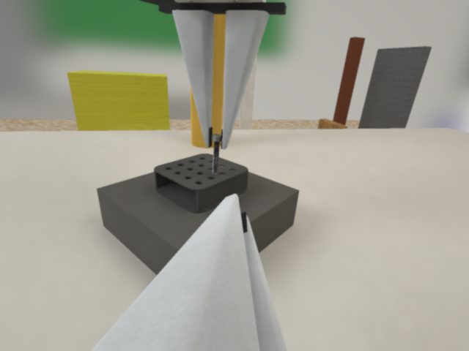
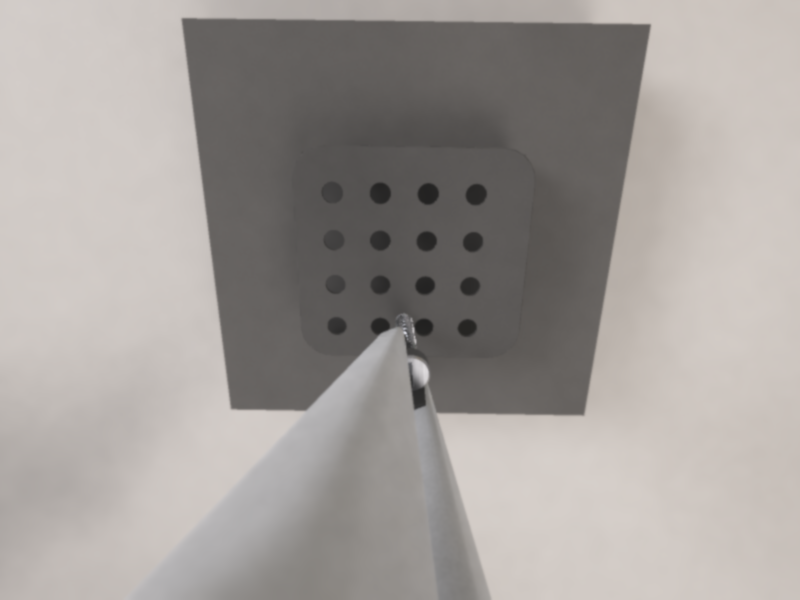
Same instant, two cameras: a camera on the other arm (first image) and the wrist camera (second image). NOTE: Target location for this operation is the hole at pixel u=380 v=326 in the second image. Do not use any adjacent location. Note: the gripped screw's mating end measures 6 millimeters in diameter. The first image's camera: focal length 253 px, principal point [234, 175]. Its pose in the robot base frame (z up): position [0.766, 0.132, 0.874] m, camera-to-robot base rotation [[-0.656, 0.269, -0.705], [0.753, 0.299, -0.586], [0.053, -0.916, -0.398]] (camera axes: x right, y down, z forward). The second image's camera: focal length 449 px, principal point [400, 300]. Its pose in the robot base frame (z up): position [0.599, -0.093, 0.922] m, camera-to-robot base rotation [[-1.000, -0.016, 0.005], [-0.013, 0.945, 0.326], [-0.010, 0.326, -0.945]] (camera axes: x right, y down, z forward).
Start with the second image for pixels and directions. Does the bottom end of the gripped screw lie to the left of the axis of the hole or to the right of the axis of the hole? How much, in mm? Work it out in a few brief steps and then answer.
Tip at [403, 320], hole at [380, 326]
Gap along the axis ≈ 1.8 mm
Pushed straight in, it lands at [403, 319]
Its miss has a component of 22.7 px to the right
Scale that way ≈ 2.77 px/mm
Offset = 22.7 / 2.77 = 8.2 mm
Answer: 8.2 mm right
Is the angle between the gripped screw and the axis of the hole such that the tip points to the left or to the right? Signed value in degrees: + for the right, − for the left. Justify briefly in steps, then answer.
Tip at [403, 320]
30 mm back along its center line: [408, 359]
If it were straight, that would be at [403, 358]
The difference has a component of 4.8 px to the right
At about 3.42 px/mm, that's 4.8 / 3.42 = 1.4 mm
Its back end leans asin(1.4 / 30) = 3° that way, so its tip points to the left
Answer: -3
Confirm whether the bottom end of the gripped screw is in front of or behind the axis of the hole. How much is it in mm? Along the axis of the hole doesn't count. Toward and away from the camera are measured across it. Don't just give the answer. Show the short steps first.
The second image: tip at [403, 320], hole at [380, 326]
The first image: tip at [214, 173], hole at [211, 178]
Let g be the gap along the axis, d the offset away from the second image's camera, and s the offset to the right in the second image
s ≈ 8.2 mm
In the second image it looks -3.2 mm out along the axis: 0.38 g + 0.92 d - 0.06 s = -3.2
In the first image it looks 5.0 mm out along the axis: 0.91 g - 0.31 d + 0.27 s = 5.0
Solving: g = 1.8 mm, d = -3.7 mm
Answer: 3.7 mm in front
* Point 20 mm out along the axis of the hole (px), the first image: [211, 158]
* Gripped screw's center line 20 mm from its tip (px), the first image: [216, 154]
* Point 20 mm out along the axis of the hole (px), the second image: [377, 350]
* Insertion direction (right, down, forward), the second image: [0.01, -0.33, 0.95]
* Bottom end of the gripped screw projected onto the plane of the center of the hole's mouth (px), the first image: [214, 174]
